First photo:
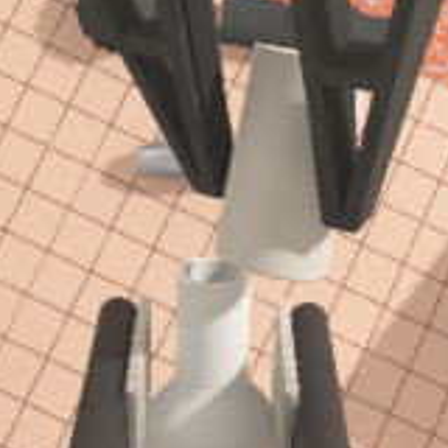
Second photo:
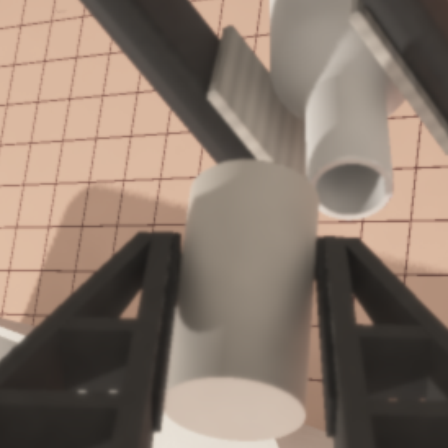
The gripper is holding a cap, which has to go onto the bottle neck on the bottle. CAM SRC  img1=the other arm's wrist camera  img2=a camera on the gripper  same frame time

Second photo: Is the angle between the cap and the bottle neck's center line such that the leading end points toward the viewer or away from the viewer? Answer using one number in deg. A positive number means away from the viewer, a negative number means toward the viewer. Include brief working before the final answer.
Leading end at (254, 196)
20 mm back along its center line: (239, 348)
If it were straight, that would be at (252, 327)
The difference has a component of 24.3 px away from the viewer
At about 6.13 px/mm, that's 24.3 / 6.13 = 4.0 mm
Its tail end leans asin(4.0 / 20) = 12° that way, so its leading end points toward the viewer
So: -12
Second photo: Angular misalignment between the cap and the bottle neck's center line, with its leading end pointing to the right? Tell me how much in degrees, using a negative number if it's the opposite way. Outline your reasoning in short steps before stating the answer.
Leading end at (254, 196)
20 mm back along its center line: (239, 348)
If it were straight, that would be at (252, 327)
The difference has a component of 14.2 px to the left
At about 9.39 px/mm, that's 14.2 / 9.39 = 1.5 mm
Its tail end leans asin(1.5 / 20) = 4° that way, so its leading end points to the right
So: 4
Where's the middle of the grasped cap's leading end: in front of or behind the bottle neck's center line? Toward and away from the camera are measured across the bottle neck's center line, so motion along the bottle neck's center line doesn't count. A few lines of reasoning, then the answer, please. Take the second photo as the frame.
The second photo: leading end at (254, 196), bottle neck at (350, 189)
The first photo: leading end at (269, 262), bottle neck at (213, 270)
Let g be the gap along the axis, d the offset away from the second photo's camera, and s the offset to the right in the second photo
s ≈ -11.4 mm
In the second photo it looks 0.1 mm out along the axis: 0.68 g + 0.73 d + 0.04 s = 0.1
In the first photo it looks 1.2 mm out along the axis: 0.92 g + 0.33 d + 0.21 s = 1.2
Solving: g = 5.5 mm, d = -4.3 mm
So: In front
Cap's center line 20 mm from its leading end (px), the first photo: (301, 112)
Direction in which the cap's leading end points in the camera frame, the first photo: [-0.20, 0.97, 0.15]
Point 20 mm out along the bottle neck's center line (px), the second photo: (357, 313)
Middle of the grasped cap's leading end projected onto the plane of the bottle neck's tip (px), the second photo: (255, 165)
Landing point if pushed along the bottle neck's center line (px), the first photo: (268, 300)
